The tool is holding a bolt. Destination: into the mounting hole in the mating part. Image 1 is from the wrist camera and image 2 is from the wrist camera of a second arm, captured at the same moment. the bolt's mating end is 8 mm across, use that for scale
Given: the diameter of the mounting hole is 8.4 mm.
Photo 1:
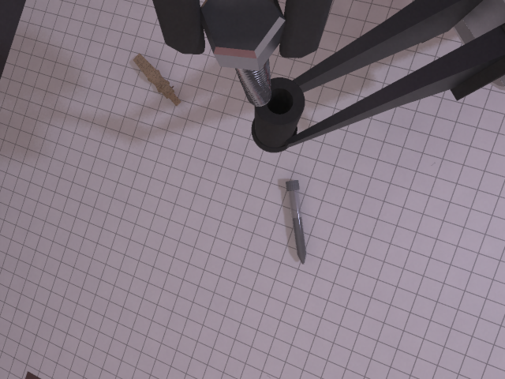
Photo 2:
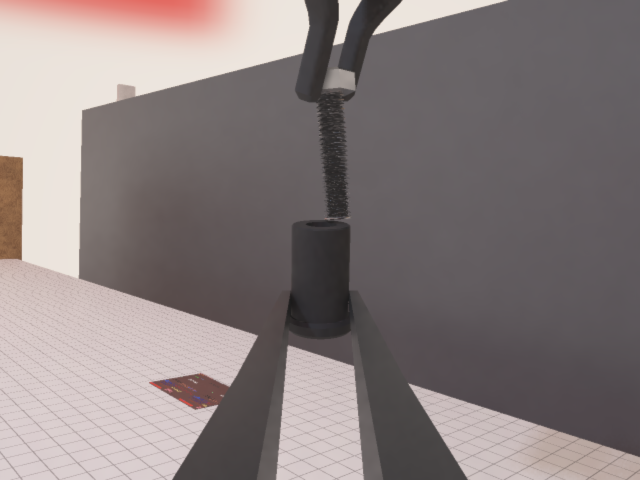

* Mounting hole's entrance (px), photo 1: (279, 101)
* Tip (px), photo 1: (259, 94)
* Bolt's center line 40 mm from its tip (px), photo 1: (239, 13)
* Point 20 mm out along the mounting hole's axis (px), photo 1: (286, 64)
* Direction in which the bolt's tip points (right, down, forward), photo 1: [0.10, -0.07, 0.99]
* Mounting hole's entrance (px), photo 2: (321, 224)
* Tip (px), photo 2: (338, 219)
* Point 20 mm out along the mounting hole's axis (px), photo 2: (322, 149)
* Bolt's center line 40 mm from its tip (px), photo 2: (327, 73)
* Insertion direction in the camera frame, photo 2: [-0.02, 0.98, 0.19]
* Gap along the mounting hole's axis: 0.7 mm
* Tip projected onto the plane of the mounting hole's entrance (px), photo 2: (338, 221)
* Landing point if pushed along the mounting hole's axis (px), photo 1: (259, 95)

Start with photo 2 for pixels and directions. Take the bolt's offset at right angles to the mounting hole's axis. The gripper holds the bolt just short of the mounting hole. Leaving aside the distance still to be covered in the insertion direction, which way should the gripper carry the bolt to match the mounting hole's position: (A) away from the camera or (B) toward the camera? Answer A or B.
B

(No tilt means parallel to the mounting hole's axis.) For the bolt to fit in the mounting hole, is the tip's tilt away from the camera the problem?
No

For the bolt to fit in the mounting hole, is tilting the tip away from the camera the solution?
Yes

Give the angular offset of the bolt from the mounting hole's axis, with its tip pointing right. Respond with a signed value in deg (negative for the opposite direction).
5

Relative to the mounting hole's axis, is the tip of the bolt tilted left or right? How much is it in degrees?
Right, 5 degrees
